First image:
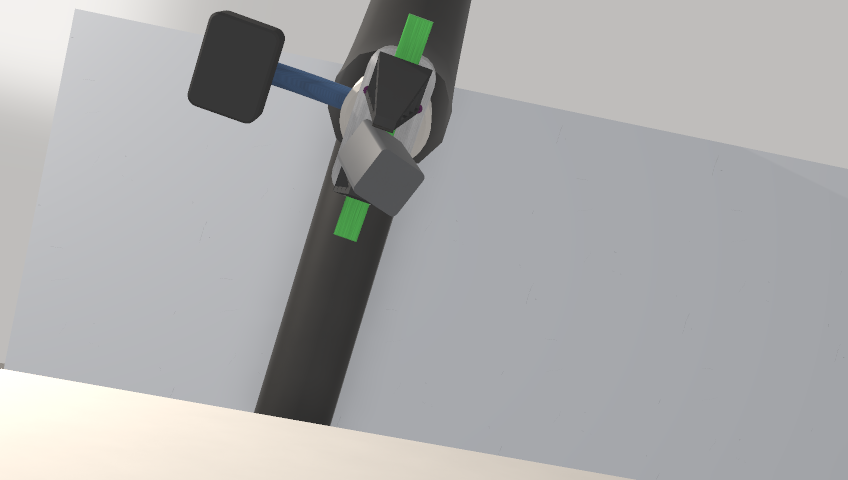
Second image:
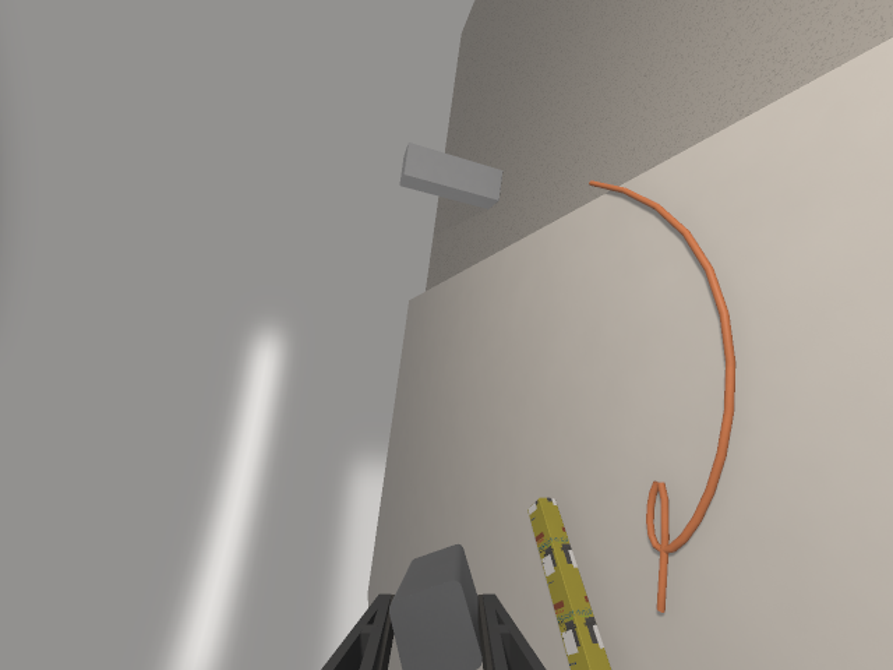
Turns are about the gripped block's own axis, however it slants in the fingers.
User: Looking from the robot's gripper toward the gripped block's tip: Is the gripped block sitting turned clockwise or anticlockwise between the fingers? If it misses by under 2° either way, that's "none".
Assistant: anticlockwise
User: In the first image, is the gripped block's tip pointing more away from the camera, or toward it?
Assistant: toward
